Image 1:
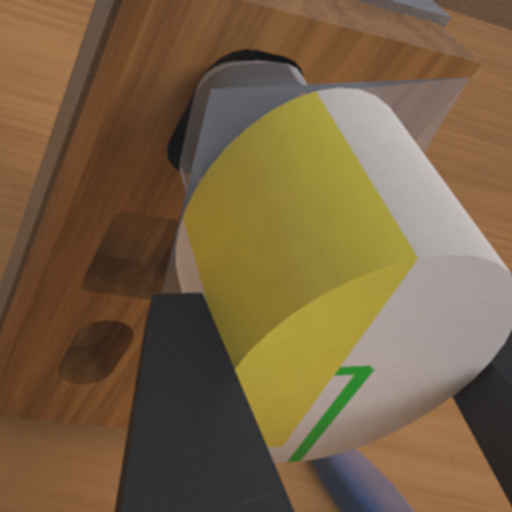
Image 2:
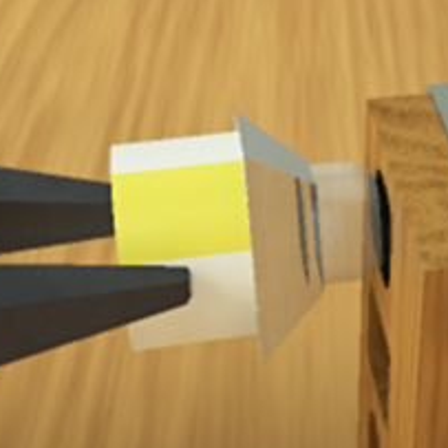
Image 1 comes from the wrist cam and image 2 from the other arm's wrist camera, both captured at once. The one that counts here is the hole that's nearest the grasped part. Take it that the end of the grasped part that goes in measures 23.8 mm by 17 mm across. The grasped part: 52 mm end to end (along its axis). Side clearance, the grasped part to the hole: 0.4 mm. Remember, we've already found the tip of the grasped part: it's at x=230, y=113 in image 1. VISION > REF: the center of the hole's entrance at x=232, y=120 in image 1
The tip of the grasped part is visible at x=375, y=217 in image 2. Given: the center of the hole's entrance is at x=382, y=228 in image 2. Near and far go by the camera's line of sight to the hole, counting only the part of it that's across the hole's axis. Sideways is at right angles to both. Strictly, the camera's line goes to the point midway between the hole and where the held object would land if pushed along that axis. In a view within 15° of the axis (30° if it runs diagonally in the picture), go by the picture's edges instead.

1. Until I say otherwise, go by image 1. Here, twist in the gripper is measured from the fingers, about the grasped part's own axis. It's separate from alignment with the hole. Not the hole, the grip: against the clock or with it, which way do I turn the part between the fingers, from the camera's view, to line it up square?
with
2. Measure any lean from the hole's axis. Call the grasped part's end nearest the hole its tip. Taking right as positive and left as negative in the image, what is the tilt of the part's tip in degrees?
2°
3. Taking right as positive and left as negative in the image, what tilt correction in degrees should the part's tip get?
-2°
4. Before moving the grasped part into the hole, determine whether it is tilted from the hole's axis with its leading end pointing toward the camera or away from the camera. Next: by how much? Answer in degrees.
1° toward
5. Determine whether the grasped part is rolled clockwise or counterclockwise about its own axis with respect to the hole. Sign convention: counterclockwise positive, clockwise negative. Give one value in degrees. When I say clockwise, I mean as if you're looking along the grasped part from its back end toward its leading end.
16
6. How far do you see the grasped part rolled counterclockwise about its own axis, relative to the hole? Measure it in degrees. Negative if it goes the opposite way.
16
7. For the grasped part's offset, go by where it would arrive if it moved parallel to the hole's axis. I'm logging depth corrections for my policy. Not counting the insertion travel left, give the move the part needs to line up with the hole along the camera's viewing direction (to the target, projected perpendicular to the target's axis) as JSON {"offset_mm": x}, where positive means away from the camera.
{"offset_mm": 2.4}
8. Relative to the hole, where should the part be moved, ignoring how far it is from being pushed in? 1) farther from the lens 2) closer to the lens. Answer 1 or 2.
1
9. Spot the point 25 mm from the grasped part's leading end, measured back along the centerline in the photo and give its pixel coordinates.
x=275, y=217
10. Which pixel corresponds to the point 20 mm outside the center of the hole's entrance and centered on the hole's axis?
x=268, y=195
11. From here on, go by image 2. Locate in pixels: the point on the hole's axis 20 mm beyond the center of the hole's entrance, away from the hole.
x=287, y=238
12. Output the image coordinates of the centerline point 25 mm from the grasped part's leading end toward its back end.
x=256, y=232
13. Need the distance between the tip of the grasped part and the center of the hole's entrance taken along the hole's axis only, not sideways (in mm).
1.4
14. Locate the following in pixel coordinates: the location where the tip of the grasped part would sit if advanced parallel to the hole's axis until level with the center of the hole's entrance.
x=381, y=217
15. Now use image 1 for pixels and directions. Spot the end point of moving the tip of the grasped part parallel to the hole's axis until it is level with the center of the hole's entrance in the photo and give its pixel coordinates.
x=228, y=109
